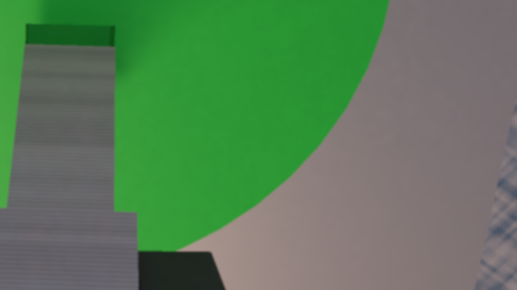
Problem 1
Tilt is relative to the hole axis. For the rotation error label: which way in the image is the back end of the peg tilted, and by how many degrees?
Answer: Left, 2°

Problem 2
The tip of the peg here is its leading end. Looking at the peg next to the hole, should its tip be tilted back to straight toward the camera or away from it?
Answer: Its tip should be tilted back away from the camera.

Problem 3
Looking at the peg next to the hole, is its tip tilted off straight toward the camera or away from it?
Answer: Its tip is tilted off toward the camera.

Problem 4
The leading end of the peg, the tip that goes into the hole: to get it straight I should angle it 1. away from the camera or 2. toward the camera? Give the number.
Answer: 1
